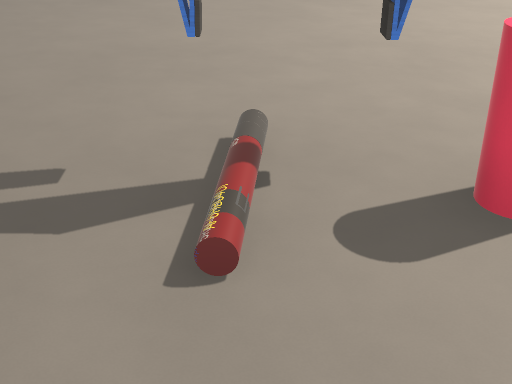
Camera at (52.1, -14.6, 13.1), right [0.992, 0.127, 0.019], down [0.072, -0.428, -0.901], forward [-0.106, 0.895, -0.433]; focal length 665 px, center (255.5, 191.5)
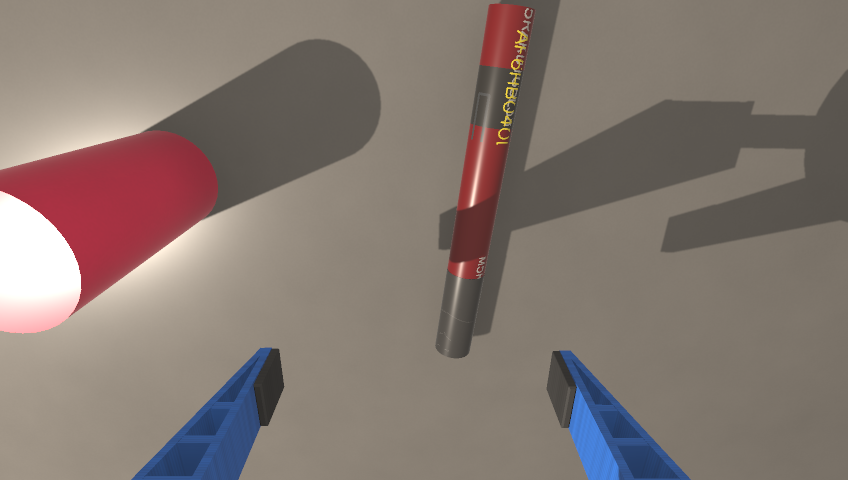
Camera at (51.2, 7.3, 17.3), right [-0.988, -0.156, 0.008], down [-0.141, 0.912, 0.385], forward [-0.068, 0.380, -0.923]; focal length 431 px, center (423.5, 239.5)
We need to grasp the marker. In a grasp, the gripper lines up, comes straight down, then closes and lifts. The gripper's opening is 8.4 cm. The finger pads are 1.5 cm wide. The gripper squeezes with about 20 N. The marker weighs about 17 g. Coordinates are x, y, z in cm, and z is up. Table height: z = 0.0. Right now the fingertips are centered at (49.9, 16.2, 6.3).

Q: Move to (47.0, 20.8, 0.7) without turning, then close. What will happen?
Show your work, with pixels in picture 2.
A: Open fingertips: (375, 373) and (549, 375)
Their height above the table: 0.7 cm
Way in: clear.
Between the pads: nothing. They close 0.9 cm to the side of it.
Answer: The fingers miss it, and close on air.
